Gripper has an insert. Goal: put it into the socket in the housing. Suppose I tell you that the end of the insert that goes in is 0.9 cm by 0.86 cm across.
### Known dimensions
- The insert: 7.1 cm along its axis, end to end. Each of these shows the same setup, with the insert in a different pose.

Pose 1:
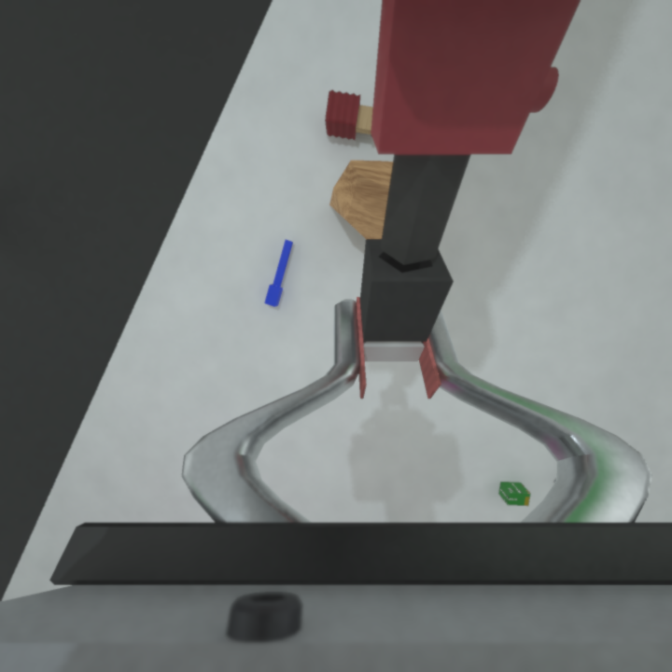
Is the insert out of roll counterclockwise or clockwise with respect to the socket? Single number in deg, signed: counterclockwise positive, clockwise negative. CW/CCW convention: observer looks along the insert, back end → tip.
0
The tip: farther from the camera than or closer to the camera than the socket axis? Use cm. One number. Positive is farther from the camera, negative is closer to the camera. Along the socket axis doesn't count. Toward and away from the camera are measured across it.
0.00
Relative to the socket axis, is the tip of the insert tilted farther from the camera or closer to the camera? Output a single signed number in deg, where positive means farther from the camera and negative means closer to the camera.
0
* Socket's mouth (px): [406, 256]
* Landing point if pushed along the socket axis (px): [406, 256]

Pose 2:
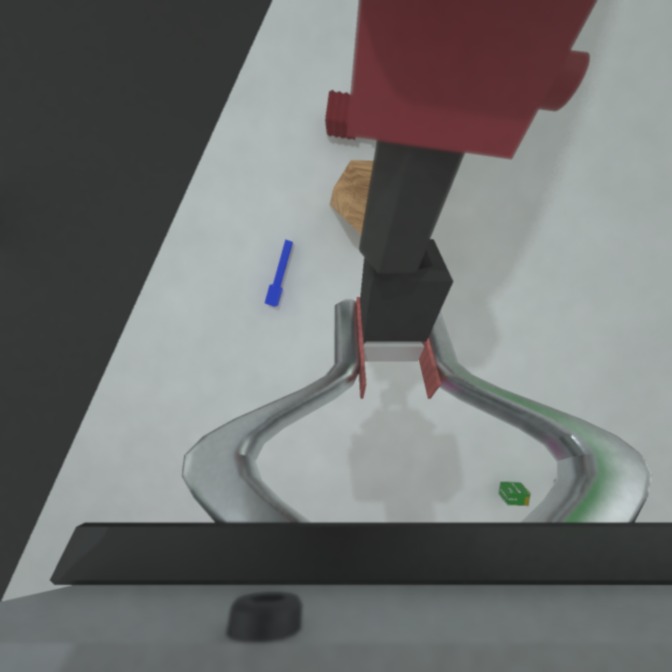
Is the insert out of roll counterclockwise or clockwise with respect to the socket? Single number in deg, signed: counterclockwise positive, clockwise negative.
-9
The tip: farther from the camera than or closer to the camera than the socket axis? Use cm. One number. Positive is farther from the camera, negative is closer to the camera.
-0.65
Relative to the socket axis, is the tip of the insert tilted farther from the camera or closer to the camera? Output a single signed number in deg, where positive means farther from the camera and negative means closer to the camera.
+1
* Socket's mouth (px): [406, 256]
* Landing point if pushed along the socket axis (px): [386, 276]

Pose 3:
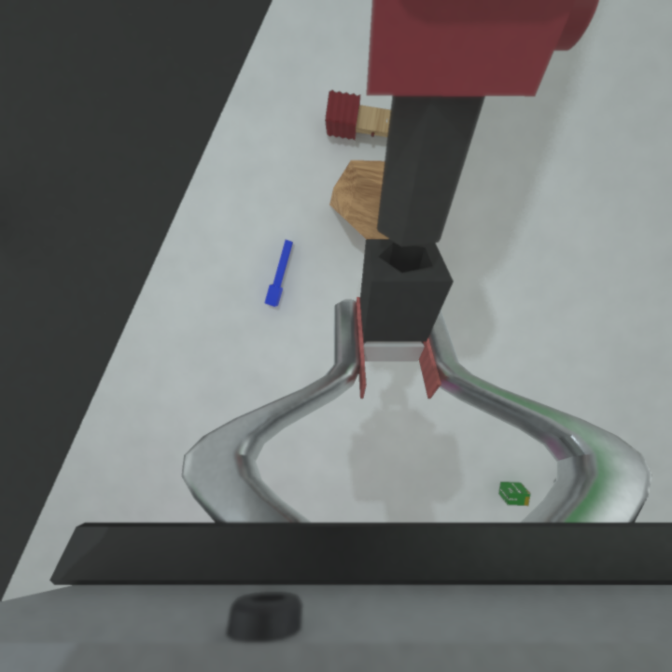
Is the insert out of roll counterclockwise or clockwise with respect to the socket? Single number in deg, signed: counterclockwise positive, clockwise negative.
-6
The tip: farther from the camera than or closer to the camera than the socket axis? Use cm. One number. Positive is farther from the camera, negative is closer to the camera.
-0.36
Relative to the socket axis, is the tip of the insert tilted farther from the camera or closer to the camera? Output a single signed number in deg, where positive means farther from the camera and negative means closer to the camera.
-3
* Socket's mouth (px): [406, 256]
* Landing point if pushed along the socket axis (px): [400, 267]

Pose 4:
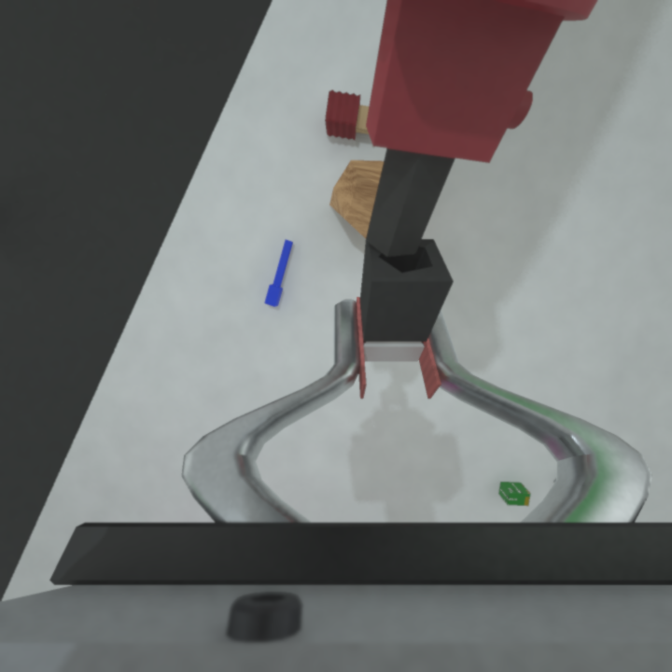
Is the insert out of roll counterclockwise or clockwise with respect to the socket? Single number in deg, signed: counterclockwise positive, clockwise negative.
+1
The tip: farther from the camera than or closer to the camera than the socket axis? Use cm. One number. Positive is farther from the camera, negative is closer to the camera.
+0.24
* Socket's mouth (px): [406, 256]
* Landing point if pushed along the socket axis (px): [390, 246]

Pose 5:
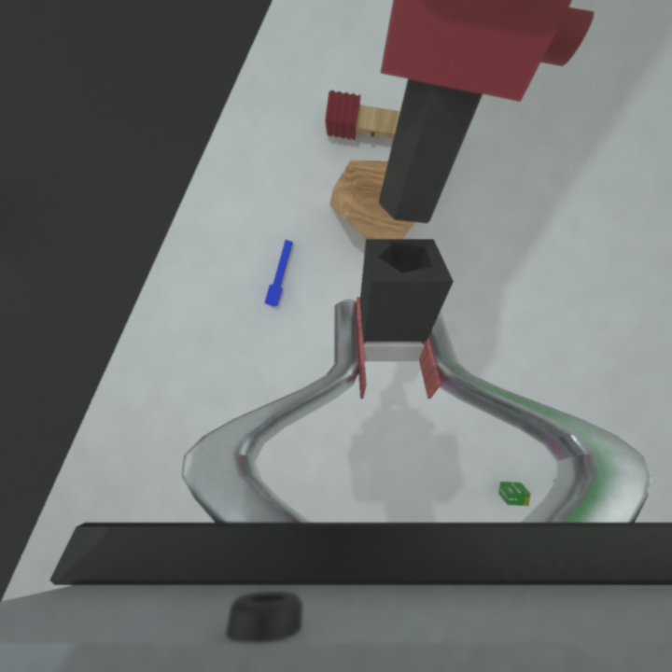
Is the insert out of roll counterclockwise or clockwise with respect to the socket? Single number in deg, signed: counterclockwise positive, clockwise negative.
-16
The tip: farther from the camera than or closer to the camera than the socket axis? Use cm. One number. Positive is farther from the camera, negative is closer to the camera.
+0.30
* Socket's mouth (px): [406, 256]
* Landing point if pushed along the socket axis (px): [398, 246]

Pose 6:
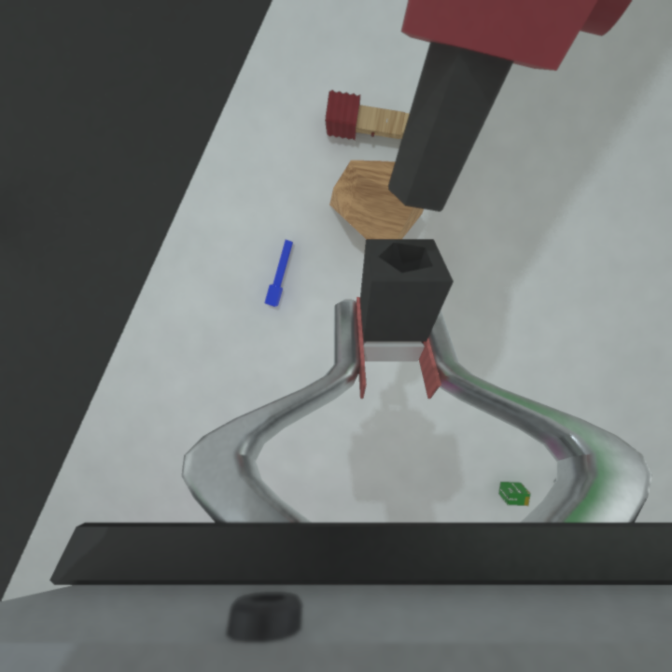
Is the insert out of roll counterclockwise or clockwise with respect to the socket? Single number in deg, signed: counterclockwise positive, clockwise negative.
-17
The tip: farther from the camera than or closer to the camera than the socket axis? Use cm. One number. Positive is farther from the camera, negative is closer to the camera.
+0.18
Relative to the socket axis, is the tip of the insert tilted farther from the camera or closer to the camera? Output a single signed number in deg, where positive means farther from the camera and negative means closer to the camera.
-3
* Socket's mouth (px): [406, 256]
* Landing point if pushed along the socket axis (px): [404, 250]
